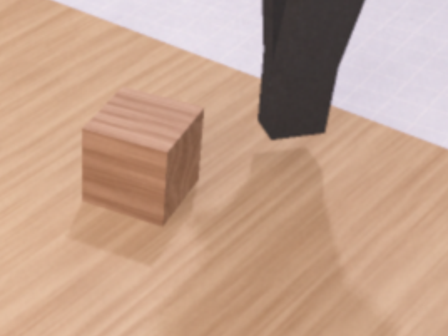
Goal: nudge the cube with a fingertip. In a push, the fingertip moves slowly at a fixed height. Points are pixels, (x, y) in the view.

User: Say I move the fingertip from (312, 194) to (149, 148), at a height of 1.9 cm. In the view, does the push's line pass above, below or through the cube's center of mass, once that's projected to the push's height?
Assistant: Through it

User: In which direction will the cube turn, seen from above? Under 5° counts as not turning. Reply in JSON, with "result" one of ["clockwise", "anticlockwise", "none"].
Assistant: {"result": "none"}
